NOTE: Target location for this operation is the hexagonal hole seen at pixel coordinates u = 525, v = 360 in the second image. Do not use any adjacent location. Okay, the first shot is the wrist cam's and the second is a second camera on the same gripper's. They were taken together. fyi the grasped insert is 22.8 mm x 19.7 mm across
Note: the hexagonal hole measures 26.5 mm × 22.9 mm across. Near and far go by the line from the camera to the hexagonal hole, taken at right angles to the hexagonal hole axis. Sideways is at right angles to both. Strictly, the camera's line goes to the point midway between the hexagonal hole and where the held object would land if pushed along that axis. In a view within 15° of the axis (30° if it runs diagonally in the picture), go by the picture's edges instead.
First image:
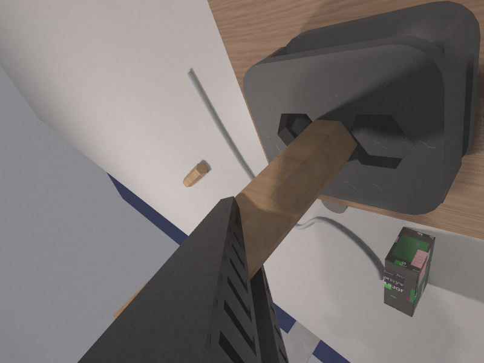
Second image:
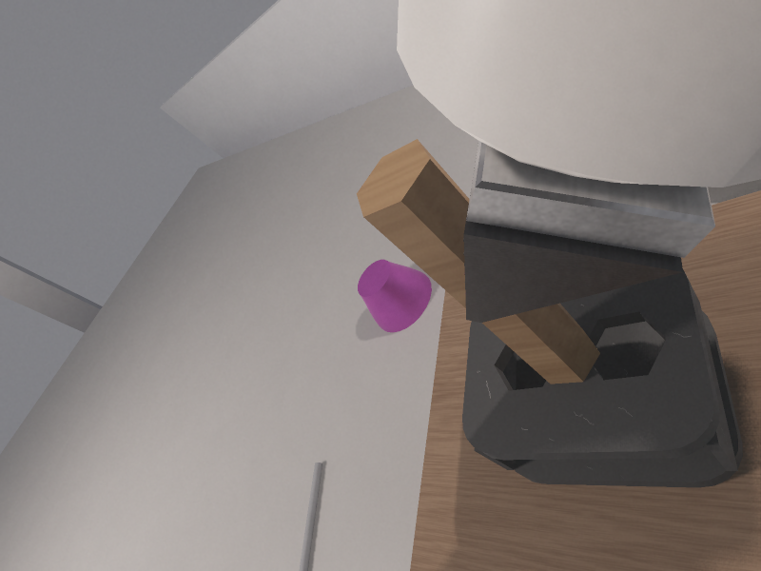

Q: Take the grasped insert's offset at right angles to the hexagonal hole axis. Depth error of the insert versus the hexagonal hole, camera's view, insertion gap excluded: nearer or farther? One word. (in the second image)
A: nearer
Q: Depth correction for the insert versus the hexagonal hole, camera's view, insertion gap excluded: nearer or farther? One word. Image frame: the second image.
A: farther
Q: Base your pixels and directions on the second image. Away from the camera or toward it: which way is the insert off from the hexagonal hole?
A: toward
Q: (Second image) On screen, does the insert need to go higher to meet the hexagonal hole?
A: No
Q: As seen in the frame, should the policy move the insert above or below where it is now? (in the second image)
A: Below
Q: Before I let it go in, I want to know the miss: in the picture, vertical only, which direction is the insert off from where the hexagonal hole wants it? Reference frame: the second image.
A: Up
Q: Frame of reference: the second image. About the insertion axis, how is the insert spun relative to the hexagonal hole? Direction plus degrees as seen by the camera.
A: CW 3°
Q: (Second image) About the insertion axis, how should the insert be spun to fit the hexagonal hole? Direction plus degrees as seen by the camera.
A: CCW 3°
